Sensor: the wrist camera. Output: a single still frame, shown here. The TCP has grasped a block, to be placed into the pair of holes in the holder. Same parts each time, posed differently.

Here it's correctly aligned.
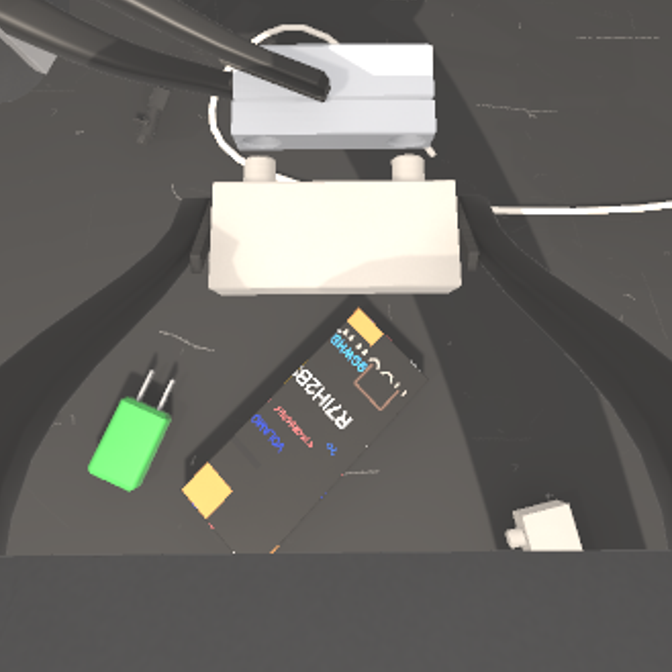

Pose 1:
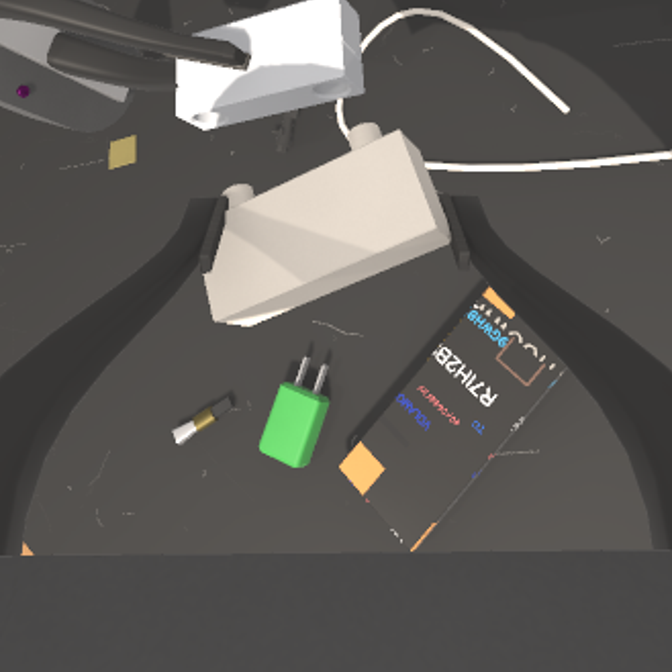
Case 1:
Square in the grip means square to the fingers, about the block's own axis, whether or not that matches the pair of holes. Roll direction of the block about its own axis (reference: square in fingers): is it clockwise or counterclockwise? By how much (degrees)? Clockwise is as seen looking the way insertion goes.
Counterclockwise, 24°
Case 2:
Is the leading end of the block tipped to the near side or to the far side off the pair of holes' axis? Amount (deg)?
Far side, 9°
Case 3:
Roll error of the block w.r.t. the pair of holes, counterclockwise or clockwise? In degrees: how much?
Clockwise, 1°
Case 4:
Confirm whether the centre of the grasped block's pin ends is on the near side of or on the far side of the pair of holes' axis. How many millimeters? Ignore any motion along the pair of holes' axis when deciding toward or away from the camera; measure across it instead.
Near side, 3.9 mm
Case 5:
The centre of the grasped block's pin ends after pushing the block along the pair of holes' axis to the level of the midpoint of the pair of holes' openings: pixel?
(295, 99)

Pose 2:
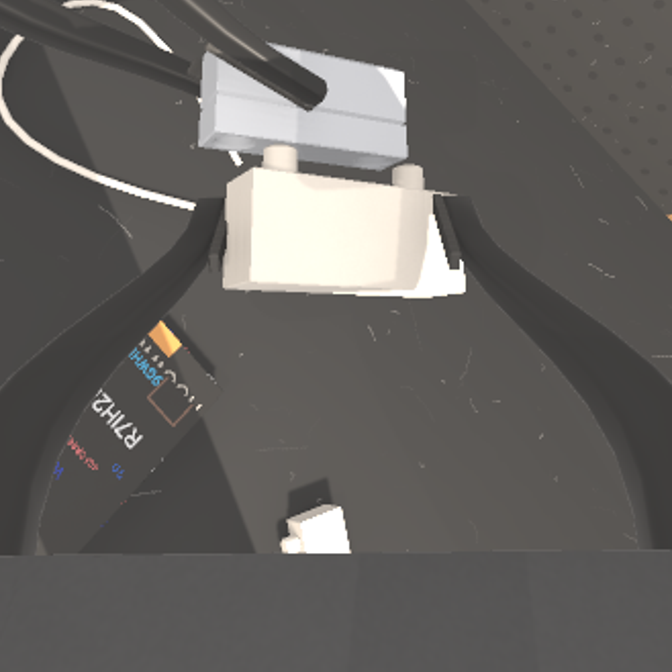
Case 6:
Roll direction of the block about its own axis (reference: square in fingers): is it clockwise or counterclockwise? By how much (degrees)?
Clockwise, 30°
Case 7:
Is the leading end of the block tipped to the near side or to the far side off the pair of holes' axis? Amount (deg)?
0°
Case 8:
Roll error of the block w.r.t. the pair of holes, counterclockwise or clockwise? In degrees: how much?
Clockwise, 3°
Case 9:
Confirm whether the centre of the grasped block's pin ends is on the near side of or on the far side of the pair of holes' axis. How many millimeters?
Far side, 5.2 mm
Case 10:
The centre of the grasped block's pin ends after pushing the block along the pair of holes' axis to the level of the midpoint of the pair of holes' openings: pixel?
(347, 158)
